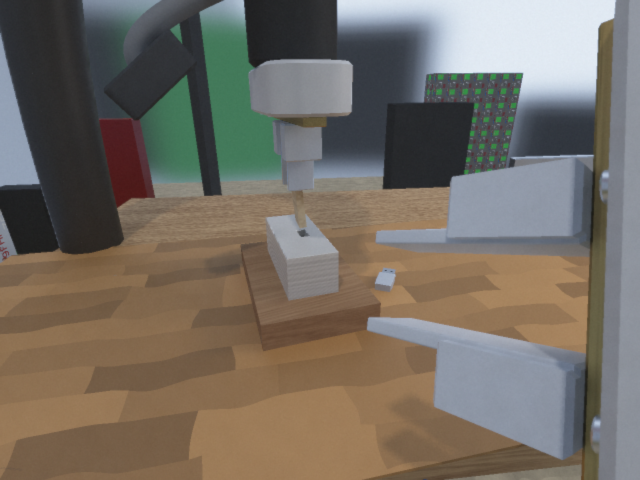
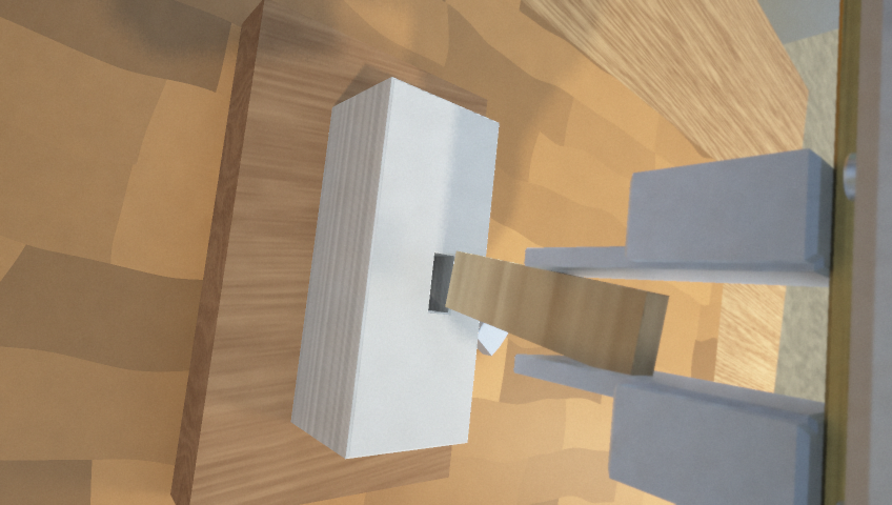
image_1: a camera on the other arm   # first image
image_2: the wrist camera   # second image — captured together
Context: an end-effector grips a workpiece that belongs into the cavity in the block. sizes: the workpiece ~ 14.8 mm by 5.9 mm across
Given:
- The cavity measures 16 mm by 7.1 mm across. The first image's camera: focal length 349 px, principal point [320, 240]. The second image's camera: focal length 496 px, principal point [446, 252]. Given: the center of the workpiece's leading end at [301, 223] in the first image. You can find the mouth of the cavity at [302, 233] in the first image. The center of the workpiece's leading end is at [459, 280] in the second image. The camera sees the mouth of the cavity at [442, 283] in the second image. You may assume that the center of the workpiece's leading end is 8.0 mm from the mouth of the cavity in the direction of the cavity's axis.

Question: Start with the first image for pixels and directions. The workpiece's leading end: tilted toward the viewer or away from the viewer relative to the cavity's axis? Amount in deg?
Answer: 9° away
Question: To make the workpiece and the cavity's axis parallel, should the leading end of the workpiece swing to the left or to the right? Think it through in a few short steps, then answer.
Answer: Leading end at [301, 223]
20 mm back along its center line: [298, 202]
If it were straight, that would be at [300, 200]
The difference has a component of 2.0 px to the left
At about 1.24 px/mm, that's 2.0 / 1.24 = 1.6 mm
Its rear end leans asin(1.6 / 20) = 5° that way, so its leading end points to the right
Final answer: Left
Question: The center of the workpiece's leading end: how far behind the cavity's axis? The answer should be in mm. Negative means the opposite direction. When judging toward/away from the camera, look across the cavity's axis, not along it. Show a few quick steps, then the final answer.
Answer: The first image: leading end at [301, 223], cavity at [302, 233]
The second image: leading end at [459, 280], cavity at [442, 283]
Let g be the gap along the axis, d the offset away from the first image's camera, and s the offset to the right in the first image
s ≈ -1.0 mm
In the first image it looks 7.8 mm out along the axis: 0.93 g + 0.37 d = 7.8
In the second image it looks -1.1 mm across the axis (down is positive): -0.96 d + 0.28 s = -1.1
Solving: g = 8.0 mm, d = 0.9 mm
Final answer: +0.9
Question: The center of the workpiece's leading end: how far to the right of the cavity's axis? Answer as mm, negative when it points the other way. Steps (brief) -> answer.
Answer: Leading end at [301, 223], cavity at [302, 233]
Gap along the axis ≈ 8.0 mm
Pushed straight in, it lands at [301, 232]
Its miss has a component of 1.2 px to the left
Scale that way ≈ 1.19 px/mm
Offset = 1.2 / 1.19 = 1.0 mm
Final answer: -1.0
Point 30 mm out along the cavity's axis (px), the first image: [301, 198]
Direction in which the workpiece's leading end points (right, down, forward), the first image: [0.08, 0.84, 0.53]
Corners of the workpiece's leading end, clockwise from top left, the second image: [455, 250], [474, 254], [463, 308], [444, 306]
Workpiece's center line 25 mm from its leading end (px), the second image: [520, 298]
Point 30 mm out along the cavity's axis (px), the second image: [524, 288]
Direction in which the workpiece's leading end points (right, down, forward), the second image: [-0.51, -0.12, 0.85]
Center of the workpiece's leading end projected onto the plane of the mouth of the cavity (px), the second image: [440, 279]
